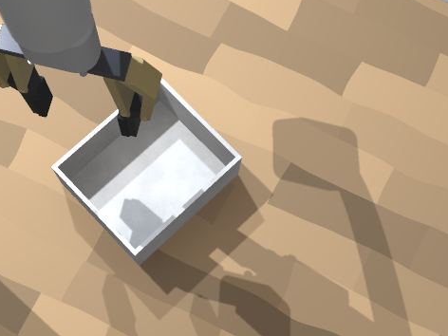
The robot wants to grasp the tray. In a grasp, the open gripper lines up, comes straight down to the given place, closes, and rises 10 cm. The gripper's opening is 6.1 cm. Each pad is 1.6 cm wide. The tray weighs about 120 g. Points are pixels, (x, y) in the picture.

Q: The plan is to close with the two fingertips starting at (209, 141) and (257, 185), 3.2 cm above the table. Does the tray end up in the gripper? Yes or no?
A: No
